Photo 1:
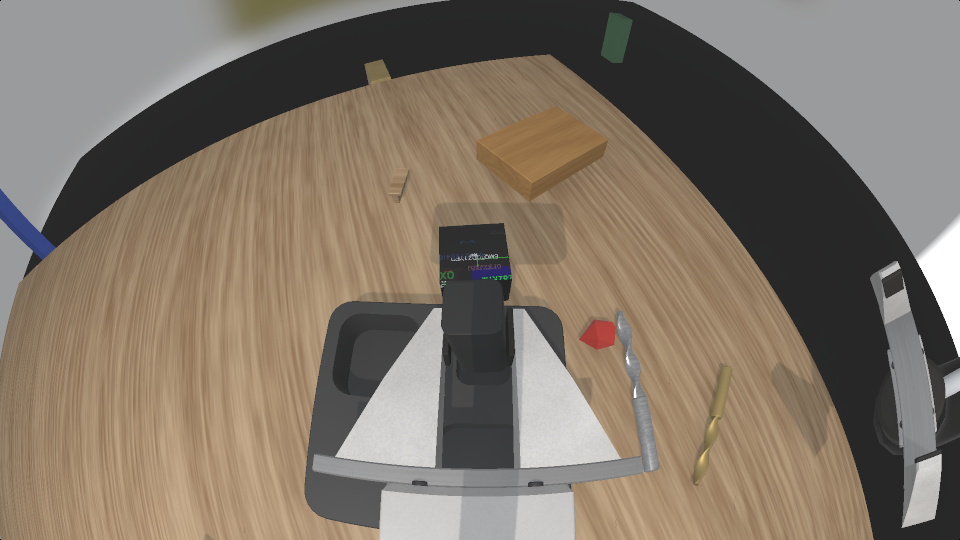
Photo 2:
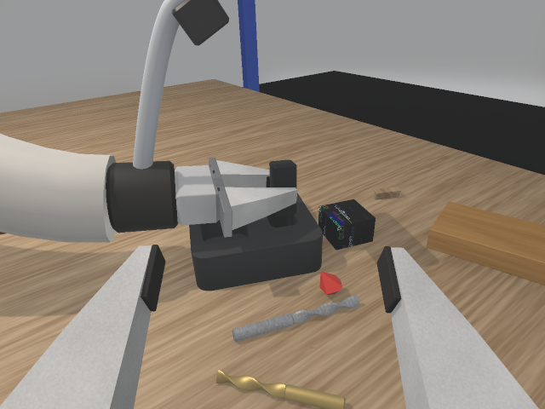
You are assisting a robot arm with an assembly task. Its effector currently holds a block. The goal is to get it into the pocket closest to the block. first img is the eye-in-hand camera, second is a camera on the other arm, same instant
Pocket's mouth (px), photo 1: (483, 359)
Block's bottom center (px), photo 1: (483, 350)
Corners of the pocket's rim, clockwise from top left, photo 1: (458, 333), (510, 334), (510, 385), (455, 384)
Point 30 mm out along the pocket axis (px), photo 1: (484, 336)
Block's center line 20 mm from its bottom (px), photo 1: (479, 333)
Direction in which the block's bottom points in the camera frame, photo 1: [0.10, 0.55, 0.83]
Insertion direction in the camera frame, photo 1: [0.00, 0.52, 0.85]
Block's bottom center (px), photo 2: (283, 211)
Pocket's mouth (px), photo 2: (282, 219)
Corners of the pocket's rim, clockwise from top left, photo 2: (265, 214), (291, 210), (299, 224), (271, 228)
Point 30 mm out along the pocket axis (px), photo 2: (281, 188)
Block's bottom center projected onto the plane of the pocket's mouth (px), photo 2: (283, 218)
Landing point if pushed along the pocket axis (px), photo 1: (483, 356)
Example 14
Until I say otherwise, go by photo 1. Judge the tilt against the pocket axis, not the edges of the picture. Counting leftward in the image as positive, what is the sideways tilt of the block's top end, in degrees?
5.9°
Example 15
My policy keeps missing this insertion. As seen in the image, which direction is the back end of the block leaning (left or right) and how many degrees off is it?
Left, 5.9 degrees
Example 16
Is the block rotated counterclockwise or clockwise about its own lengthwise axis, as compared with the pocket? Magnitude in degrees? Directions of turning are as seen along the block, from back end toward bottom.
0.9° counterclockwise
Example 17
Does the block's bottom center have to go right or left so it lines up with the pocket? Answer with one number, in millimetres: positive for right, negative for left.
0.1
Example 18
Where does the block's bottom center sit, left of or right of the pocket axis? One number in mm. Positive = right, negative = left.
-0.1
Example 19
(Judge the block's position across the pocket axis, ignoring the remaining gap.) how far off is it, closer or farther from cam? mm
farther, 1.5 mm
